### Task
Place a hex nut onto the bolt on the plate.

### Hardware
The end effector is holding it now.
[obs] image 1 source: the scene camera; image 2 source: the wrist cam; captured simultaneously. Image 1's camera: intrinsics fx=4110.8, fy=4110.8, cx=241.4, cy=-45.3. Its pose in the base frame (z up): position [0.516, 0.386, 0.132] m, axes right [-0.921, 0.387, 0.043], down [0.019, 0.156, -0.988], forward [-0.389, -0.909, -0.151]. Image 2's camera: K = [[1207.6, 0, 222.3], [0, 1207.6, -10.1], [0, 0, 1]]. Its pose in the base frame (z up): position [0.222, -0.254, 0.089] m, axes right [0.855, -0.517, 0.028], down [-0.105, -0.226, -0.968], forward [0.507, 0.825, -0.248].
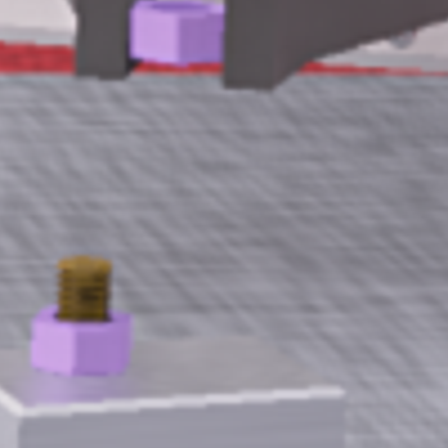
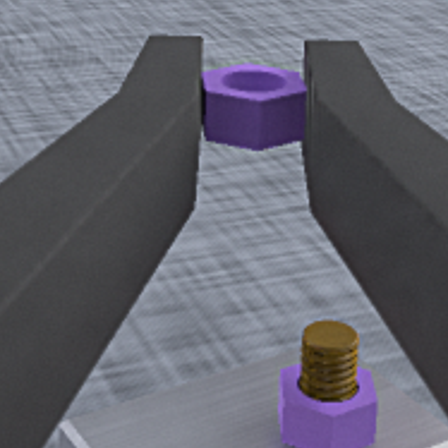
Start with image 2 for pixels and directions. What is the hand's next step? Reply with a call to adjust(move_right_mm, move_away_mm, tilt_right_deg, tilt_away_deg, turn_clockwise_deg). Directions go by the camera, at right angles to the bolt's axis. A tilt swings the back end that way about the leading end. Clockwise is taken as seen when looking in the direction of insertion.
adjust(11.7, 2.3, 0, 0, 0)
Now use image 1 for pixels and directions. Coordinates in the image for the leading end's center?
(179,55)
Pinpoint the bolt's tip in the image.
(85,262)
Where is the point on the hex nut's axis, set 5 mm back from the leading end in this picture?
(181,20)
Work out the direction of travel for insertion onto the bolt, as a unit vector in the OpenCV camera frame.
[-0.04, 0.99, 0.15]
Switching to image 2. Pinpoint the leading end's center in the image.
(251,130)
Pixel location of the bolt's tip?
(330,333)
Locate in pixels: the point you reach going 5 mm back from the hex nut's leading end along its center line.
(253,94)
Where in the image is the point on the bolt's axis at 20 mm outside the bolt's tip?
(338,198)
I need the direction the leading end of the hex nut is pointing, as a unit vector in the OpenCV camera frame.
[-0.03, 0.97, 0.25]
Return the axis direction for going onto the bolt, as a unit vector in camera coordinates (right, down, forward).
[-0.03, 0.97, 0.25]
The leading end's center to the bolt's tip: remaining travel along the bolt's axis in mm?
29.8 mm
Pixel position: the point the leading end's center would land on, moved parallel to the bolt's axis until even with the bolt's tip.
(244,336)
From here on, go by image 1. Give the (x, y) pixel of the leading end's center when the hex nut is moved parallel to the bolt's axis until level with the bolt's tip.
(170,266)
